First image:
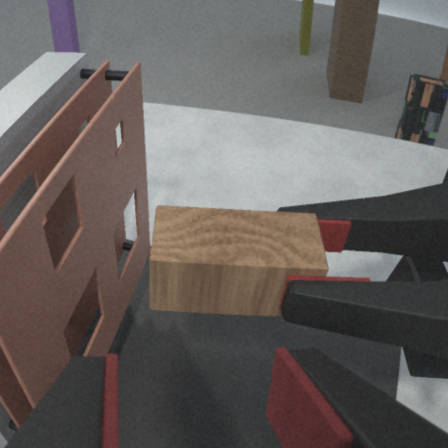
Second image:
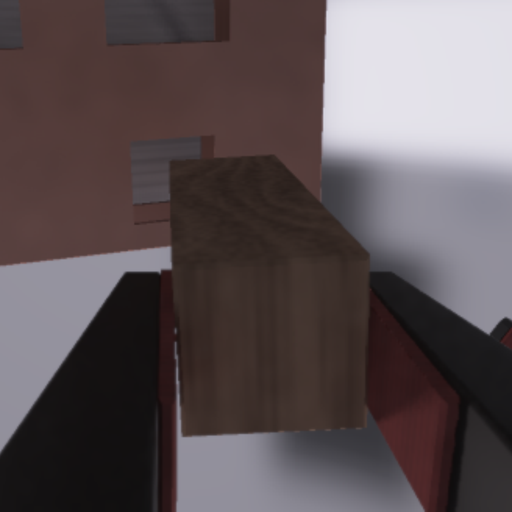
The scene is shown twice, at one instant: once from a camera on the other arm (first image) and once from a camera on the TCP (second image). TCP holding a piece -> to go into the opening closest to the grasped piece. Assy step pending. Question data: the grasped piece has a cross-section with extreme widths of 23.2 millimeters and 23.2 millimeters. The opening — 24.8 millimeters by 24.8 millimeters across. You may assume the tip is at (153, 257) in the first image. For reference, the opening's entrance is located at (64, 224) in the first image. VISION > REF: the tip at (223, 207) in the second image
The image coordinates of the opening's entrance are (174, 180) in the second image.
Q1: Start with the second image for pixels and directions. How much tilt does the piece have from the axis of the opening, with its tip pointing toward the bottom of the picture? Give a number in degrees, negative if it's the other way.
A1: +1
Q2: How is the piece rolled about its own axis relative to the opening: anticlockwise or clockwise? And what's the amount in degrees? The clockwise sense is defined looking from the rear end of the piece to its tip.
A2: anticlockwise, 1 degree
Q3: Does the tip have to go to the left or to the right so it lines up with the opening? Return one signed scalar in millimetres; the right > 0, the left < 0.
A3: -4.4
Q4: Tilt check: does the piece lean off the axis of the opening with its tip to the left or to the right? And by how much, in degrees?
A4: right, 11 degrees
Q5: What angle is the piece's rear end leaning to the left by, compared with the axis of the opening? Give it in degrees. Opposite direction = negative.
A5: +11
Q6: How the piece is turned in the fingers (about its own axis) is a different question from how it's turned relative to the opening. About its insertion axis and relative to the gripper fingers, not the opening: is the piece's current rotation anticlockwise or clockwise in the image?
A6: anticlockwise
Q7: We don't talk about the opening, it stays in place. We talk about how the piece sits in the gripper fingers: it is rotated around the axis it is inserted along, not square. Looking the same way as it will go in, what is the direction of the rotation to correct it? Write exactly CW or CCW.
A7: CW
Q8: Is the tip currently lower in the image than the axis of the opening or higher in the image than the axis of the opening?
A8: higher
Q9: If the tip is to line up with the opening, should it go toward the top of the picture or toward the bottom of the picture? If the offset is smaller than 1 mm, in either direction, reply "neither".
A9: down
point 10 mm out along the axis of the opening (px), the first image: (92, 229)
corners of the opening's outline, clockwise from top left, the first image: (74, 173), (83, 227), (55, 275), (41, 220)
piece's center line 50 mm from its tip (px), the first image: (309, 265)
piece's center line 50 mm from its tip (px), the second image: (270, 344)
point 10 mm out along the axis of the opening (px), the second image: (182, 191)
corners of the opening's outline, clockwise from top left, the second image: (129, 141), (215, 135), (216, 216), (133, 224)
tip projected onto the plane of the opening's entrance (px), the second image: (189, 168)
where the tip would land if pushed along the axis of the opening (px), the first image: (60, 239)
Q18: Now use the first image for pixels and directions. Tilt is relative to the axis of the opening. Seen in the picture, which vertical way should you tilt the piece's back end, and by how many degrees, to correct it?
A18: Down, 7°
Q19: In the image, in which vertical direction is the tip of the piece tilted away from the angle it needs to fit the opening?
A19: Down
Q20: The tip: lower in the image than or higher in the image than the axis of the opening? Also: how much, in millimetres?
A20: lower, 5.3 mm
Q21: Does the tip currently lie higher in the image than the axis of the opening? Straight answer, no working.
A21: no
